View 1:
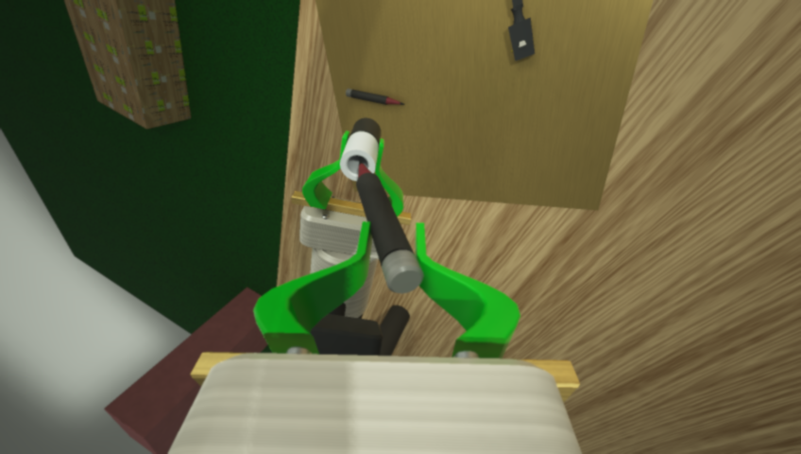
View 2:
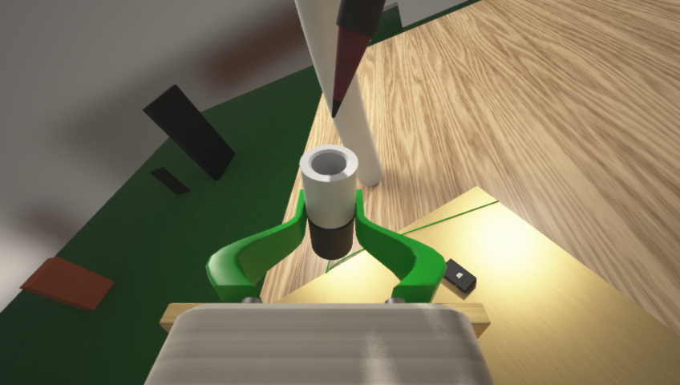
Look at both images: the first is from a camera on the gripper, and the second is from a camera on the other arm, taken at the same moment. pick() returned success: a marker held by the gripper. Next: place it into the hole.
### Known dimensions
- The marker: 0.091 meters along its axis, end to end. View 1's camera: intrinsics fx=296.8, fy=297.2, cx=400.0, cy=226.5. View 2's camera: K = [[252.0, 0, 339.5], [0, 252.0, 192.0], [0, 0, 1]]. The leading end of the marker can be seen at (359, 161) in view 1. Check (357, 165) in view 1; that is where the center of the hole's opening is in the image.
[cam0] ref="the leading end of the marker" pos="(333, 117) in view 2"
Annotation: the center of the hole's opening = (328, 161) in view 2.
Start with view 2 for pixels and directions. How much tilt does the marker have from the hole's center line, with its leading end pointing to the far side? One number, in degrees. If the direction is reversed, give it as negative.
-7
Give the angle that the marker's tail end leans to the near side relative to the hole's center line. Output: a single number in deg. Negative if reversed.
-7
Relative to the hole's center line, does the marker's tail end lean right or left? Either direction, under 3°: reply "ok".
right
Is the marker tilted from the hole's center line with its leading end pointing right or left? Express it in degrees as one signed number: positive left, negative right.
15
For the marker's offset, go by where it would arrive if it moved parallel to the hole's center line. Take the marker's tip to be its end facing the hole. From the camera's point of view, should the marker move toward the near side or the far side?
Toward the near side.
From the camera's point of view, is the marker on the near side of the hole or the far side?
The far side.
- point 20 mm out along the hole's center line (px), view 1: (352, 183)
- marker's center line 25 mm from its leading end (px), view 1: (367, 182)
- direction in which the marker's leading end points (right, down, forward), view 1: [-0.26, -0.56, 0.78]
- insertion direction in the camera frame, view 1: [0.02, -0.64, 0.77]
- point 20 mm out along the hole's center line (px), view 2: (326, 108)
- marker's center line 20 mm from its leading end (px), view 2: (349, 54)
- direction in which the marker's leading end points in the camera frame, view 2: [-0.26, 0.76, 0.60]
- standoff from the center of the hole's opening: 11.9 mm
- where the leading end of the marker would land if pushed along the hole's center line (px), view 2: (333, 145)
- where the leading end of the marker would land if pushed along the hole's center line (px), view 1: (362, 152)
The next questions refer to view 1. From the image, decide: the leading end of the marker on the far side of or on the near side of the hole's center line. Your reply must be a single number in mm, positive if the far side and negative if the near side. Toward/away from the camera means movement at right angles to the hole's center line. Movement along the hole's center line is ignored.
-9.5
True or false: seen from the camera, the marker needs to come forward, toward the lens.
False
